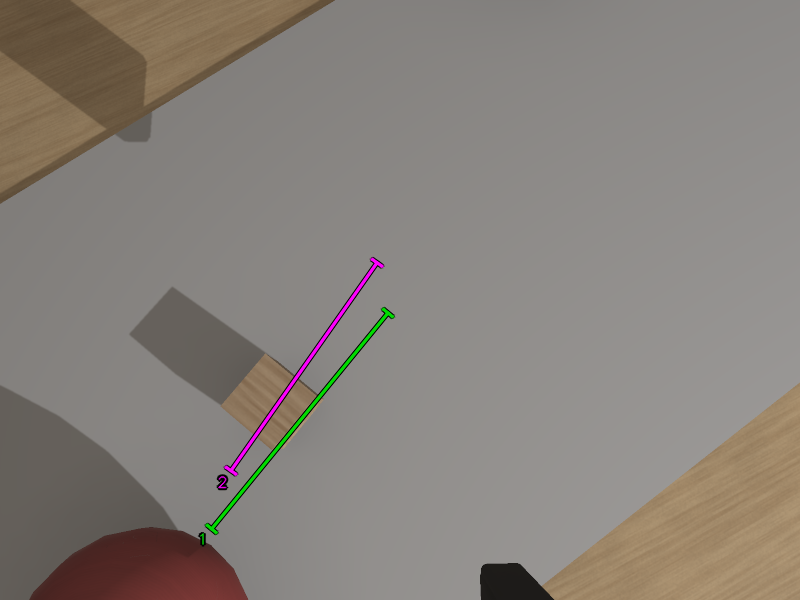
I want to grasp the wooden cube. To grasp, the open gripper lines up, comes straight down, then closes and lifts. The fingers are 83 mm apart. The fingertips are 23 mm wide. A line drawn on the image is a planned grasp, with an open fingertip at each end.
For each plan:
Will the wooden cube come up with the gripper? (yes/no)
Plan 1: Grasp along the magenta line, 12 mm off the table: yes
